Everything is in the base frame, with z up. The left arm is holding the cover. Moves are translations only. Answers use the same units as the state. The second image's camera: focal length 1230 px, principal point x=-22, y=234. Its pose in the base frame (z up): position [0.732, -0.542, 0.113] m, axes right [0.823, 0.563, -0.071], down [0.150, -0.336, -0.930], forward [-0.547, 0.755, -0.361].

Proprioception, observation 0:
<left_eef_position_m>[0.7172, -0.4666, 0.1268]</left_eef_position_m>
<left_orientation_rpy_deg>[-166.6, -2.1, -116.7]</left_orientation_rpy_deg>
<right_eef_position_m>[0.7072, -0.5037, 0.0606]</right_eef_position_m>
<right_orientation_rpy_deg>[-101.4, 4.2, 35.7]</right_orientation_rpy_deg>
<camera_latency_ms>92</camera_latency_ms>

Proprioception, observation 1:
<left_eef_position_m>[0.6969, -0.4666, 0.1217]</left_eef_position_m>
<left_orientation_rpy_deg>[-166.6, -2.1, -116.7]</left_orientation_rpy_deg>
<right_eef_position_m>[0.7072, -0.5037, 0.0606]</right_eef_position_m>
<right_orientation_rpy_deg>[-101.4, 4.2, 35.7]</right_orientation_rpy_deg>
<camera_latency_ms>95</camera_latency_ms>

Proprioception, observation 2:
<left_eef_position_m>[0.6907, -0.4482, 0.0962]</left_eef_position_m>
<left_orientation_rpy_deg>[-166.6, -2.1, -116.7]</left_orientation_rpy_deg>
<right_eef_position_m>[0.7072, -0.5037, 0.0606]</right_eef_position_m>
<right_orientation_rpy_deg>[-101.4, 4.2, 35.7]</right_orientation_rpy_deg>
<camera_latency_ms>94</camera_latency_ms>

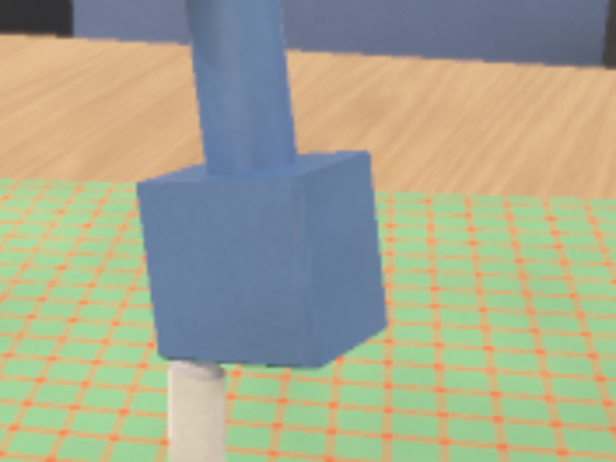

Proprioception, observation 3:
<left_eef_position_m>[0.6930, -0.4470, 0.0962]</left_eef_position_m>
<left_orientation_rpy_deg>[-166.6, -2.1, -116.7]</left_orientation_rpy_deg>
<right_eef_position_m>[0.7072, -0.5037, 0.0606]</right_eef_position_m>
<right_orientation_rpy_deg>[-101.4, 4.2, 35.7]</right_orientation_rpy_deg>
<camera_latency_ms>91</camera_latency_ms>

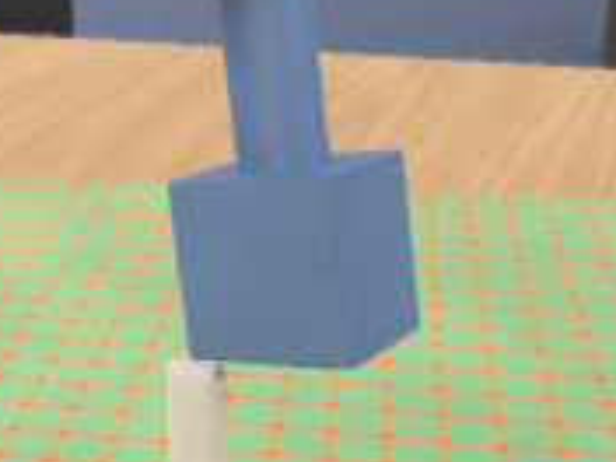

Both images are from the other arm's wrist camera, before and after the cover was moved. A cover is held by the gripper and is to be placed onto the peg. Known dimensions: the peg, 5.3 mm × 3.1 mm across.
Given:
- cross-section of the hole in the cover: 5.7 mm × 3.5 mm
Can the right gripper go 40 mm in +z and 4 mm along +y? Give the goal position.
[0.7072, -0.4997, 0.1006]

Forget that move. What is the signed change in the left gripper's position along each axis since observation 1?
[-0.0039, 0.0196, -0.0255]

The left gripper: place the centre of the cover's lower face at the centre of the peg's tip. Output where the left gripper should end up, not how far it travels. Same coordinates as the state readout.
[0.6837, -0.4481, 0.0929]
